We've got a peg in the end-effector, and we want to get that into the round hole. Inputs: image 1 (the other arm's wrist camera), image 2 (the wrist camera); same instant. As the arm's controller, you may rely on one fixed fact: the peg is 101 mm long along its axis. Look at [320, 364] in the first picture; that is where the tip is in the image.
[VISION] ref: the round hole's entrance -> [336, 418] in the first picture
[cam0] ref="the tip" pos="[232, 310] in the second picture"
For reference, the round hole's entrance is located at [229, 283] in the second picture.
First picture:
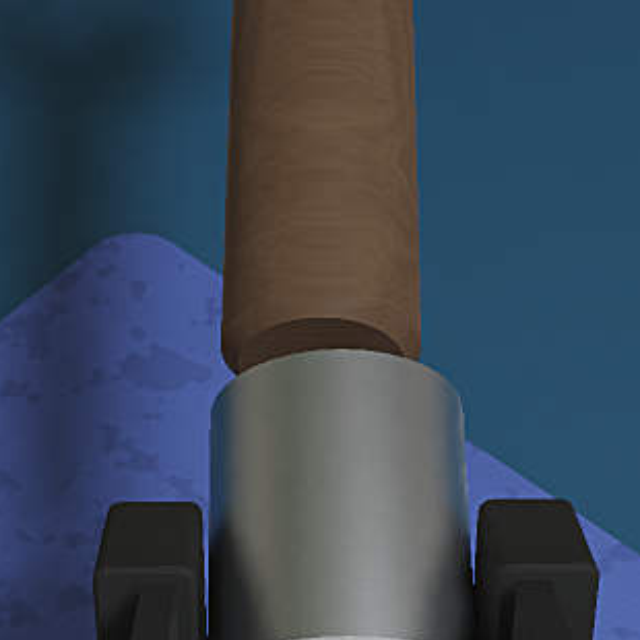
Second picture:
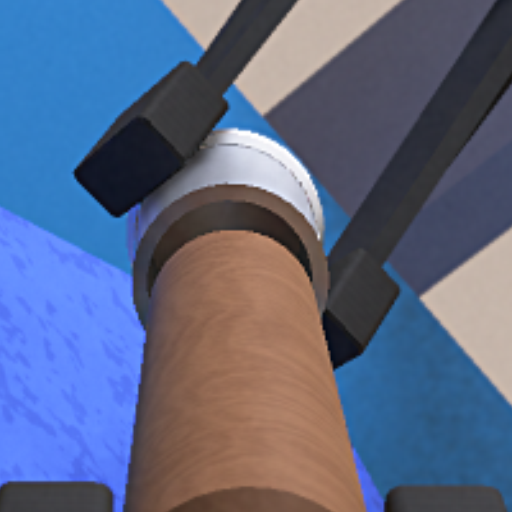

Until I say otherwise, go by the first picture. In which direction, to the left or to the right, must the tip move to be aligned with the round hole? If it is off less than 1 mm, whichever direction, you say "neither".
right
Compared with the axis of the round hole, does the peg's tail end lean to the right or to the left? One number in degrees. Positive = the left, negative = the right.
-1
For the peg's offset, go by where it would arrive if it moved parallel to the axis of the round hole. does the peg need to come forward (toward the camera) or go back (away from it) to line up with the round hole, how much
forward, 1.1 mm
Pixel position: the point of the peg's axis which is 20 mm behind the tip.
[321, 203]
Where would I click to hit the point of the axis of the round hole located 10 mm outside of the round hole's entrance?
[334, 332]
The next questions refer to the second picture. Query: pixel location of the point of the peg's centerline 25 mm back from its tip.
[235, 362]
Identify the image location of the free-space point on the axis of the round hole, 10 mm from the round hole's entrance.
[231, 302]
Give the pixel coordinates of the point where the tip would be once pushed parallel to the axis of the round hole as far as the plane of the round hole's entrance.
[230, 297]
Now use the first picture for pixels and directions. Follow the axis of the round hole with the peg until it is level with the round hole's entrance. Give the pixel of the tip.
[321, 423]
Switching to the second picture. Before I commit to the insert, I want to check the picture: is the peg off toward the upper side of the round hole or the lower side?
It's off toward the lower side in the picture.
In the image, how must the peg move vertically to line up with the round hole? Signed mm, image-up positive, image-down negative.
+1.8 mm
